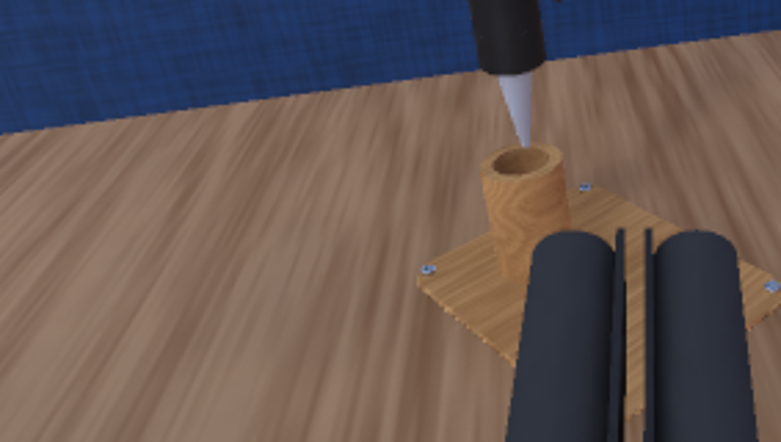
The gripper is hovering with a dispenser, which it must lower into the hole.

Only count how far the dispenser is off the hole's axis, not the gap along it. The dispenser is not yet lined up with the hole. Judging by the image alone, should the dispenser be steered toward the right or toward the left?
Toward the left
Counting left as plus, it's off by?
-2.2 mm
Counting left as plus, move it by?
2.2 mm
